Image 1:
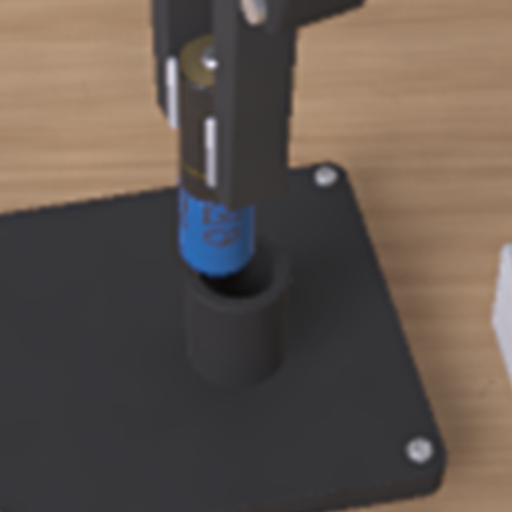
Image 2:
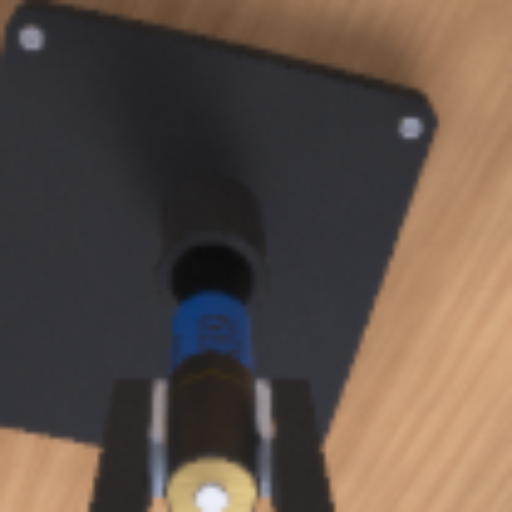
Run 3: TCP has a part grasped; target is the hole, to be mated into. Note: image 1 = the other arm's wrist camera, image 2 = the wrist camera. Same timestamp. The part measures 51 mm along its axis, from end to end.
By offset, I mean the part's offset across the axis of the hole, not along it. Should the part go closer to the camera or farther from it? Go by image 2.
Closer
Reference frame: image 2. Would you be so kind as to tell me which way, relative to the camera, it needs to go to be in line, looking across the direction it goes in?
Toward the camera
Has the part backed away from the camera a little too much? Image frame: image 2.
Yes
